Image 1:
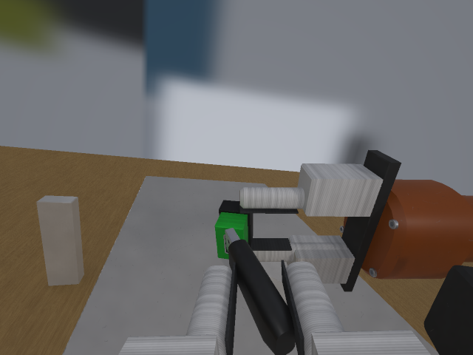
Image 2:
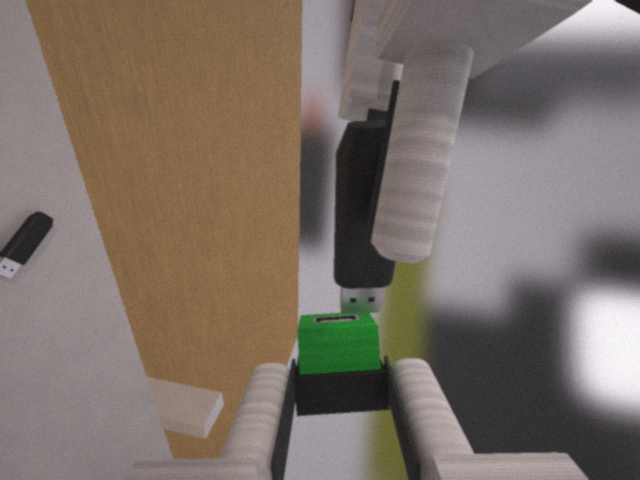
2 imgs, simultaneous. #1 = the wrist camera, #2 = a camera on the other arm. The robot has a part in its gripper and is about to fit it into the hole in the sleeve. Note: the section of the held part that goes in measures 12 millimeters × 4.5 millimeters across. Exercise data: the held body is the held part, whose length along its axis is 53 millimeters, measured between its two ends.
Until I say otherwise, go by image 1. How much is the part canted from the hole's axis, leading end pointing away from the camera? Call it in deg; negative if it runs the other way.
13.2
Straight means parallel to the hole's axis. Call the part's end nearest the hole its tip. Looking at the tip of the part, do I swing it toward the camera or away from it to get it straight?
Toward
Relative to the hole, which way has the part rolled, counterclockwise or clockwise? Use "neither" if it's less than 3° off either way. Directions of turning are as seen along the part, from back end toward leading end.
neither
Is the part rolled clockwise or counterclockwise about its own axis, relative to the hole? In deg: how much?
counterclockwise, 0.4°
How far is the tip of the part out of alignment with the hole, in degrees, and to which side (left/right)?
30.2 degrees, left
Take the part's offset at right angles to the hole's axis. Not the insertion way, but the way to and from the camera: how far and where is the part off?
7.4 mm too close to the camera
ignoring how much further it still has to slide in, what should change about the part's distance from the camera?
make it farther
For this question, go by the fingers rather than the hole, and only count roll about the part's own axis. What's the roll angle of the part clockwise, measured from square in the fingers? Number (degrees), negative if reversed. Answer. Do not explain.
3.2
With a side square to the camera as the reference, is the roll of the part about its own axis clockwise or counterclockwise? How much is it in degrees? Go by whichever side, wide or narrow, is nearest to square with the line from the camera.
clockwise, 18.8°
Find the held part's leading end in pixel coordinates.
(229, 237)
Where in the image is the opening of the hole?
(229, 244)
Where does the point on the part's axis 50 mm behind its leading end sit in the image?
(280, 333)
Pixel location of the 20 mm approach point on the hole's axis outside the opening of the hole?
(219, 275)
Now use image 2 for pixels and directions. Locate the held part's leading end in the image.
(359, 308)
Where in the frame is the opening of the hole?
(335, 318)
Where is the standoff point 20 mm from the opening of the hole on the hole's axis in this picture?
(331, 254)
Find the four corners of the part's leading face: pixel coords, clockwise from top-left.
(339, 303), (377, 302), (380, 313), (340, 314)
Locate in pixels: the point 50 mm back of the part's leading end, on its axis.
(375, 139)
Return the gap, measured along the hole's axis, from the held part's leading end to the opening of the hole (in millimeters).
3.0 mm
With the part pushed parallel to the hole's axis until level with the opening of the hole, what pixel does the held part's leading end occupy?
(360, 318)
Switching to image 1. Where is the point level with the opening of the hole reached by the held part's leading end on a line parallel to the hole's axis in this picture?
(231, 234)
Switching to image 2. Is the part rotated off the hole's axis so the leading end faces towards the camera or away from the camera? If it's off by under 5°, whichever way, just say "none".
away
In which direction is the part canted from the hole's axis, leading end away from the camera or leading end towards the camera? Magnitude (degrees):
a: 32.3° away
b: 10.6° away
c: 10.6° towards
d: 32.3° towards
a
